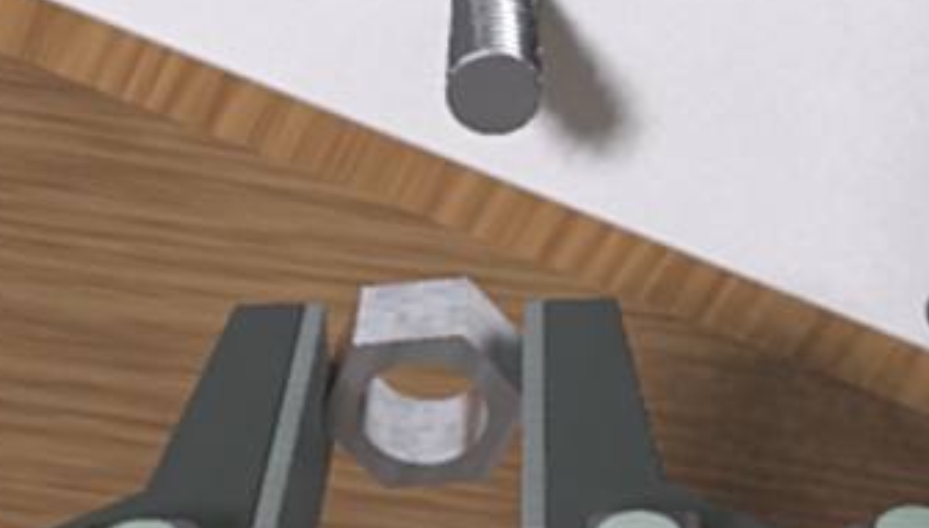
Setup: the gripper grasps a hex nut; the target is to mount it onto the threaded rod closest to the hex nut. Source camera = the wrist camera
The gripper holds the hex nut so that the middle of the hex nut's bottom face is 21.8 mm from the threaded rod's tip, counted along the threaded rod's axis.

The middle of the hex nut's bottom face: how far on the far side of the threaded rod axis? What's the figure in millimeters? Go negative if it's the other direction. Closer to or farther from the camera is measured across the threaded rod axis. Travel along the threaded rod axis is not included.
9.6
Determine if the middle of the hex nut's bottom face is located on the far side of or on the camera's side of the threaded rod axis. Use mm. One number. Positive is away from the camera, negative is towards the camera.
9.6
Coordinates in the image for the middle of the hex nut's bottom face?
(429,353)
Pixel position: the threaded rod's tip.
(493,95)
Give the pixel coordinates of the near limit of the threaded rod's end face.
(495,52)
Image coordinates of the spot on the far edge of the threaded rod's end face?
(490,137)
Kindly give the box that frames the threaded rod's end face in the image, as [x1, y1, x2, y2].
[444, 52, 541, 137]
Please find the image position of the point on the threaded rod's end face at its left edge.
(444,92)
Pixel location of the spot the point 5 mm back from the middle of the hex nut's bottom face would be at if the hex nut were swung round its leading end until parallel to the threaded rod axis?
(426,395)
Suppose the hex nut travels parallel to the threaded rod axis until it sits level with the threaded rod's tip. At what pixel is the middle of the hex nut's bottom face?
(440,197)
